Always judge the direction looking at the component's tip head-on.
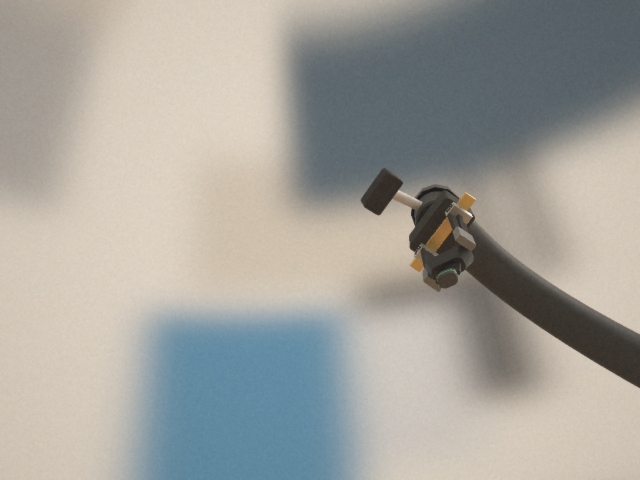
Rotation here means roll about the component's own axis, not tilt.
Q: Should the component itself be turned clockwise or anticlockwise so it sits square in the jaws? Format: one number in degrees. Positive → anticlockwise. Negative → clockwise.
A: 27
